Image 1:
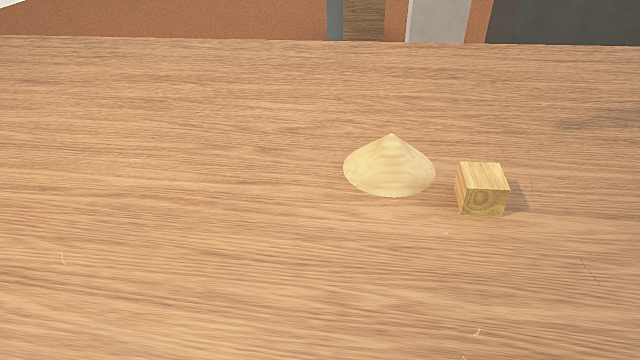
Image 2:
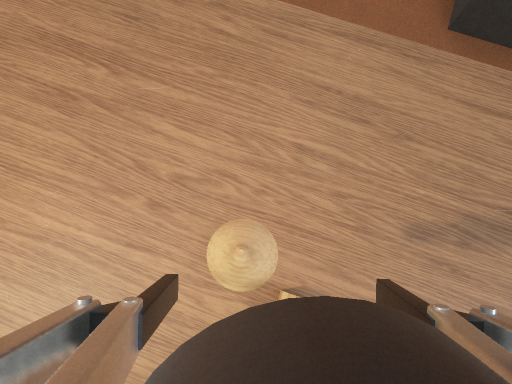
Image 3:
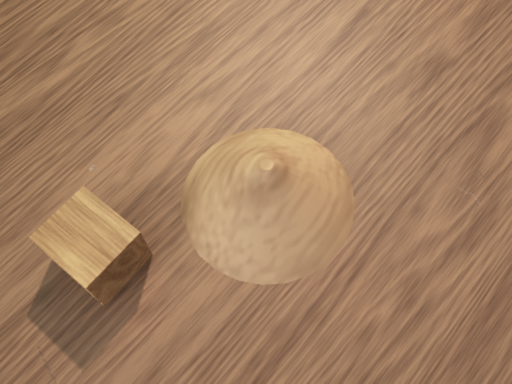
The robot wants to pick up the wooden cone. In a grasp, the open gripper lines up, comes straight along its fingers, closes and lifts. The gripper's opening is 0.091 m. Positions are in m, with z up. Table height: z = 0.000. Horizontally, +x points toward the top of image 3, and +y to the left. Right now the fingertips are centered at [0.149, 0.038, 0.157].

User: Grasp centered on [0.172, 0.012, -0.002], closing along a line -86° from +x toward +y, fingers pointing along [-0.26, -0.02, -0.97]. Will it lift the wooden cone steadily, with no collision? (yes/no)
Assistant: no
